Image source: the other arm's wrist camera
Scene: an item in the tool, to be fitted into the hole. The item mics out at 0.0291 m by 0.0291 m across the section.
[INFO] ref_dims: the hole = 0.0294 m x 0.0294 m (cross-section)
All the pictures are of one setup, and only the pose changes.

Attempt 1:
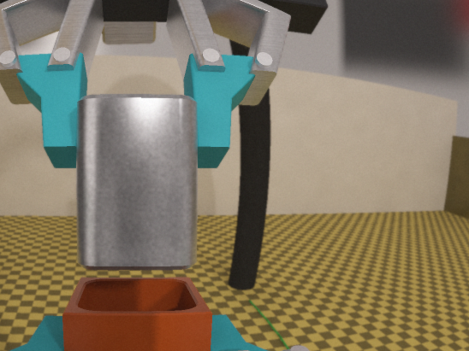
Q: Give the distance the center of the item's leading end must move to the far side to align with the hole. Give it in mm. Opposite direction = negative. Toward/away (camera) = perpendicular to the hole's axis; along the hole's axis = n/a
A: 0.0
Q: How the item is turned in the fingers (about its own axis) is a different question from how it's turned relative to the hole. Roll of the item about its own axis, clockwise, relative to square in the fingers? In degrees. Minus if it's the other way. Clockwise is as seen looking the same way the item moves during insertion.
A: 0
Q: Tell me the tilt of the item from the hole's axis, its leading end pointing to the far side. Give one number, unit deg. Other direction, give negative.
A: 0
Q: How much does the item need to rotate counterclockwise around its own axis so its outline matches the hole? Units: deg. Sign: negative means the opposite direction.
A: 0
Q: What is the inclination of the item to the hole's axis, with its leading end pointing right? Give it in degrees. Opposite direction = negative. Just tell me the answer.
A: 0

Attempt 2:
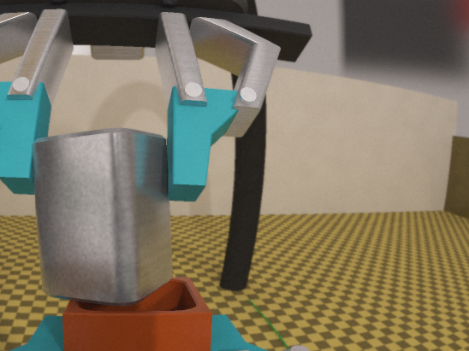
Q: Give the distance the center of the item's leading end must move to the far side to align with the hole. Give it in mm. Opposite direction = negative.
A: -1.5
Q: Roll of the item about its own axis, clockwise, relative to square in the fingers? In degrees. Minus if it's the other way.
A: 27
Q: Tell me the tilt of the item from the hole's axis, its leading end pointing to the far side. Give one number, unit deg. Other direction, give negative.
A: 0
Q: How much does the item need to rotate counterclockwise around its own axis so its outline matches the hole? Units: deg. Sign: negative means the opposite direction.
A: 27
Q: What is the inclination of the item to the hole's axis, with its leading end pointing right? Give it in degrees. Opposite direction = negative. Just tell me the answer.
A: 3

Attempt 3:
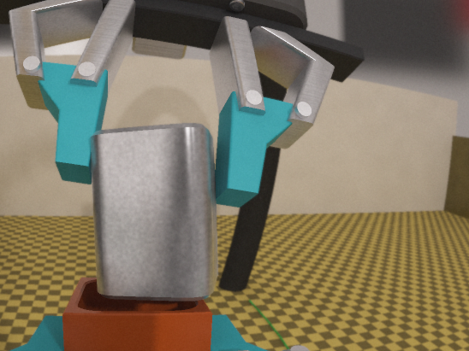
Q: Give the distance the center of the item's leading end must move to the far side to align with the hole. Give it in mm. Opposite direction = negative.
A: 0.2
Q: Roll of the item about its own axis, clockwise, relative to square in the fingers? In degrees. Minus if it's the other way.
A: 16
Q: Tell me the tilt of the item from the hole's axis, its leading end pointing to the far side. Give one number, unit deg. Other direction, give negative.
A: -1
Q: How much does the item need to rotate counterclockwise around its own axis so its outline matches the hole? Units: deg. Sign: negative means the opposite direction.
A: 16
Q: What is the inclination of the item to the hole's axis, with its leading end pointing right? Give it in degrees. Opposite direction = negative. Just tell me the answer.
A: 3

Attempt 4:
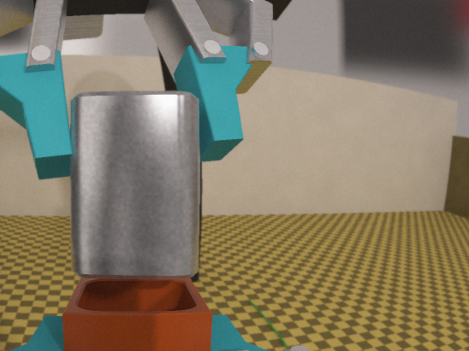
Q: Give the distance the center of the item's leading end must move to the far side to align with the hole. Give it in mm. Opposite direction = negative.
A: 5.9
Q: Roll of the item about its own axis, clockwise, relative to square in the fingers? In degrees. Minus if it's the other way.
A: 16
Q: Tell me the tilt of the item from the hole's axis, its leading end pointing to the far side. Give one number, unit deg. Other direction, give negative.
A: 0
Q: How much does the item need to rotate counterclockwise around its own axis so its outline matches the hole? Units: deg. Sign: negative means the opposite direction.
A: 4
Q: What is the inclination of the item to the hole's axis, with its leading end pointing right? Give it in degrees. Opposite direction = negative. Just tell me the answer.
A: 0

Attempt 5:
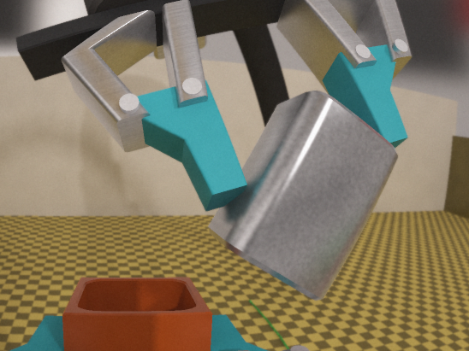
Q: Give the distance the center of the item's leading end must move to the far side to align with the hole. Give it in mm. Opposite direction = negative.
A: 5.0
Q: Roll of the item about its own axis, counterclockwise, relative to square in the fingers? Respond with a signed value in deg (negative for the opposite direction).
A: -1
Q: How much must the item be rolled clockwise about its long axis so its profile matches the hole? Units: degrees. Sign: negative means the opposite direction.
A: -1
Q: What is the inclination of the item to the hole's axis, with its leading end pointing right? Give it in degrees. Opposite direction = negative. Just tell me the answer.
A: -30

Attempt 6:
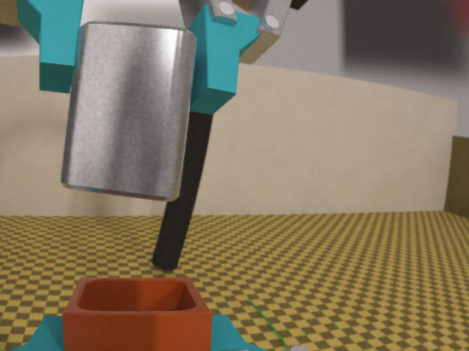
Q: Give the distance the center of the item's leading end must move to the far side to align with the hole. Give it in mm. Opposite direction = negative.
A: -0.9
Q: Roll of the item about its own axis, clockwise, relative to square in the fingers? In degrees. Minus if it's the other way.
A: 18
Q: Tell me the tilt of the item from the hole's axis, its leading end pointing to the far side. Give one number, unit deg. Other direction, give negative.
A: 4
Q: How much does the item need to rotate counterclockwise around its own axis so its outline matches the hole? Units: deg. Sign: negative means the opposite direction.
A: 7
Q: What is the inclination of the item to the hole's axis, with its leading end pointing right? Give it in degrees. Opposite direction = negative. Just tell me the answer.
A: -7
